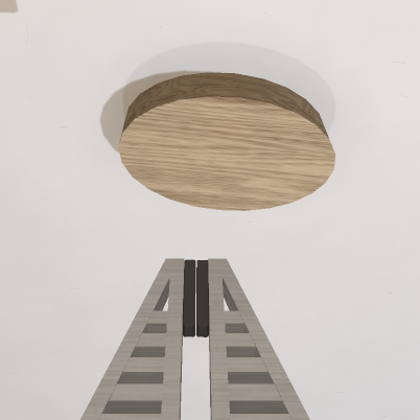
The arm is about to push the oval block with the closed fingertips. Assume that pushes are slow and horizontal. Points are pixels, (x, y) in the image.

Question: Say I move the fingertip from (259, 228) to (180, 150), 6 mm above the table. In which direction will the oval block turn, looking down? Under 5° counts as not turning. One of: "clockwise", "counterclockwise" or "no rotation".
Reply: clockwise
